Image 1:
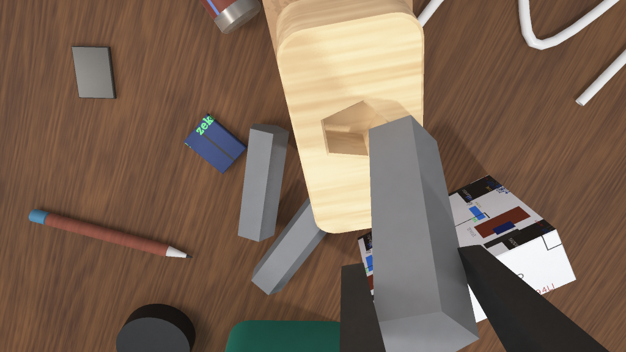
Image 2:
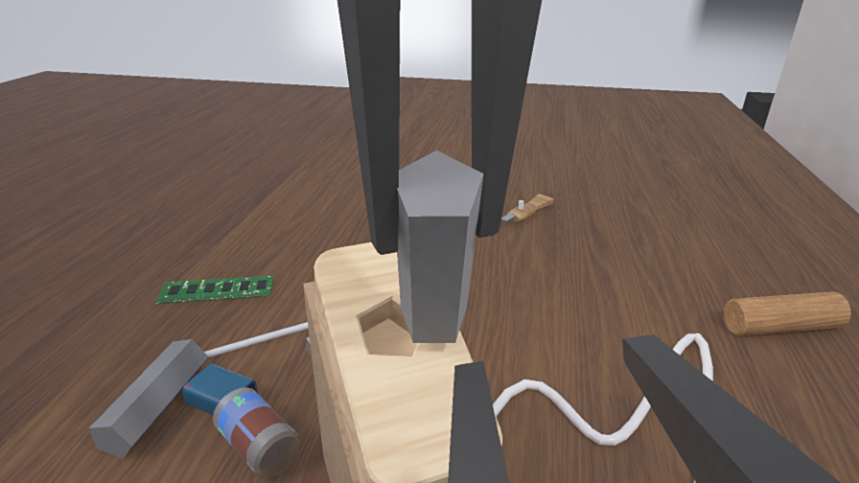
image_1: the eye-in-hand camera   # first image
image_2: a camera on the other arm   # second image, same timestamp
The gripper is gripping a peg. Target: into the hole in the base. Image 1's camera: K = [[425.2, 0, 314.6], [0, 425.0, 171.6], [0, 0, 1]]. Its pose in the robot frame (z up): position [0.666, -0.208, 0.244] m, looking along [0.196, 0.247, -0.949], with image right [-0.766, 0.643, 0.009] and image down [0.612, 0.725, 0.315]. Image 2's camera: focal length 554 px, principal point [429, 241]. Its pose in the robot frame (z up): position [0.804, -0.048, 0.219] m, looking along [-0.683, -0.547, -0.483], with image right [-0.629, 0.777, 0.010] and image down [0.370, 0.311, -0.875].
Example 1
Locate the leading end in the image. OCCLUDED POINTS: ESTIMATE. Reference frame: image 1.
[399, 143]
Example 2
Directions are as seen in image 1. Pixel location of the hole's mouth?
[355, 133]
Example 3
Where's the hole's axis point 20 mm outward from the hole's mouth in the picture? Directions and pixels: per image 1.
[363, 167]
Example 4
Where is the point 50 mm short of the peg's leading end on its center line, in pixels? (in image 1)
[411, 251]
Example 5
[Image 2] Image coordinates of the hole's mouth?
[391, 328]
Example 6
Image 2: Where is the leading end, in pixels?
[433, 317]
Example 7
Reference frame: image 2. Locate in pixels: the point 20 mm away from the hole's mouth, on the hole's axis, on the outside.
[397, 300]
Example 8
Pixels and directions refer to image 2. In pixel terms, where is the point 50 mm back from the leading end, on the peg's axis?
[436, 241]
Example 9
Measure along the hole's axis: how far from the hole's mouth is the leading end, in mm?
7 mm
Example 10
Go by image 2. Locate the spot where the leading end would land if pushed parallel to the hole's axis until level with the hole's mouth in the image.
[431, 326]
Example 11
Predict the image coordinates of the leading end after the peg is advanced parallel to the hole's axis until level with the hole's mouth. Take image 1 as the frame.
[395, 132]
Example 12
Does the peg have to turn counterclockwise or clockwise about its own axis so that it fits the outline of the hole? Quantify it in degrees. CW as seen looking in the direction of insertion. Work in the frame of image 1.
Counterclockwise, 0.3°
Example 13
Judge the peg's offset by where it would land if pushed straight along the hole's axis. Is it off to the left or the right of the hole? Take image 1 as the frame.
right
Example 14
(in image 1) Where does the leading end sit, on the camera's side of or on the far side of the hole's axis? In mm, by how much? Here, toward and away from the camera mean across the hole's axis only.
Far side, 6 mm
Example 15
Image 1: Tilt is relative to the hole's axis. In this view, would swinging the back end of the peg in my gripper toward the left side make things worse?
Yes
